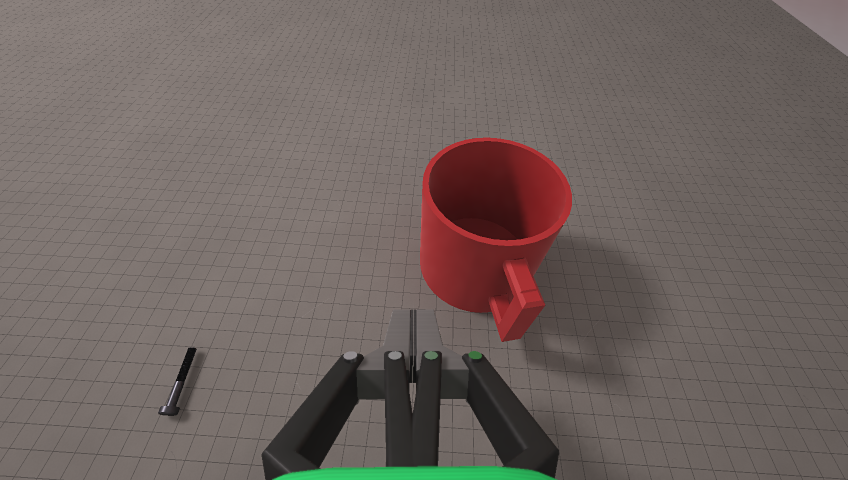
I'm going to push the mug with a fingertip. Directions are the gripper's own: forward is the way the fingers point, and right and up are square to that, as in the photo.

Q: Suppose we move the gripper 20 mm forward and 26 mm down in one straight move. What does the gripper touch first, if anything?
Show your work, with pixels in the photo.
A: Path of the gripper's tip: (413, 321) to (413, 344)
Height above the table: 73 mm to 41 mm
Nothing is in the way.
Answer: Nothing
